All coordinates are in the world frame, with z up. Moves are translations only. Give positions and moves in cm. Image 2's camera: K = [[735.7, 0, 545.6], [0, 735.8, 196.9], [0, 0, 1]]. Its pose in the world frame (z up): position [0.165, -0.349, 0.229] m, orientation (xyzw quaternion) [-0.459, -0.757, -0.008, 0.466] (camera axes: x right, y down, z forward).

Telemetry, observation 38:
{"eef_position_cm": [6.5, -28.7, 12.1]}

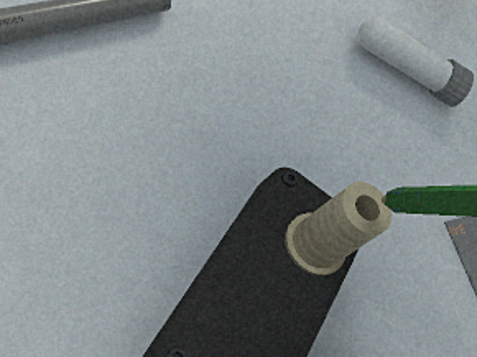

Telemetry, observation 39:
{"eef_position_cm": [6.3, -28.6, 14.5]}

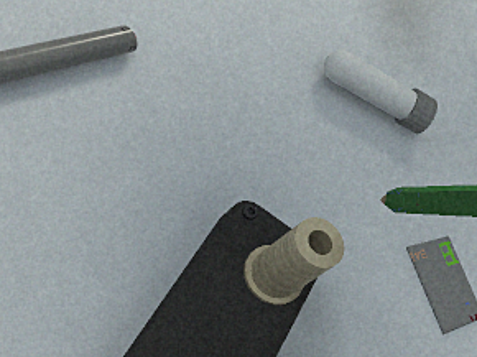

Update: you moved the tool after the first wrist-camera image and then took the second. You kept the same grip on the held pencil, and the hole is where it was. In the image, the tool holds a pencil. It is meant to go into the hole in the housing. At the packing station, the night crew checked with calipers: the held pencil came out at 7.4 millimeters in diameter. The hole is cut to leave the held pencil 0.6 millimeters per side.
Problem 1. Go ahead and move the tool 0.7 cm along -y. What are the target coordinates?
[6.3, -29.3, 14.5]
